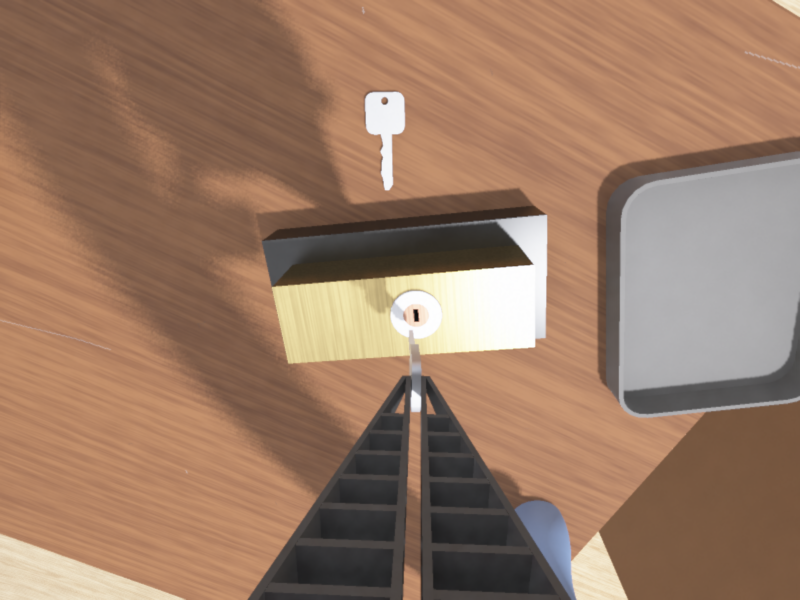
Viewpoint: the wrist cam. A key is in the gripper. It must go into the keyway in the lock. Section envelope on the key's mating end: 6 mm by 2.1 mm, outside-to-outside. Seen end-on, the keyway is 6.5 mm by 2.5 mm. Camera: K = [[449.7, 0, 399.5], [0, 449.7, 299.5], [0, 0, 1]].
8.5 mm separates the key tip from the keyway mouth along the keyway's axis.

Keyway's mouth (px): [416, 315]
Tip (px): [410, 333]
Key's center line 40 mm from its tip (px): [415, 378]
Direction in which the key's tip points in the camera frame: [-0.02, -0.34, 0.94]
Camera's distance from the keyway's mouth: 20.5 cm
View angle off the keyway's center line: 23°
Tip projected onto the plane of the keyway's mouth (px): [411, 325]
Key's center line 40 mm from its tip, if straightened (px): [407, 381]
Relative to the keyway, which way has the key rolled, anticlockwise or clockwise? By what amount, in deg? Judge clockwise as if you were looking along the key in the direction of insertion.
Clockwise, 6°
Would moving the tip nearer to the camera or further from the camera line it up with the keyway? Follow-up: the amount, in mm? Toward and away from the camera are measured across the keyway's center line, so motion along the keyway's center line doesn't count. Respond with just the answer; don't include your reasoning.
Nearer, 5.0 mm
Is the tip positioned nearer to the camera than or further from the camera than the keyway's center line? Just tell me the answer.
Further
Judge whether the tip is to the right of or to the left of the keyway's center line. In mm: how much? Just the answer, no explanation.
Left, 2.1 mm
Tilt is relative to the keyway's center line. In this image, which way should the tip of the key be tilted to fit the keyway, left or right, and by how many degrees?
Right, 4 degrees
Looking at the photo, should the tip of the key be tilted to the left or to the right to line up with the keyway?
To the right.
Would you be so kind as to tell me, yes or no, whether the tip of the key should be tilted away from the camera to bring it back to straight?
No
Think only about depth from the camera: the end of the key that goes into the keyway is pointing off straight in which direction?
Away from the camera
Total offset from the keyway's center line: 5.4 mm
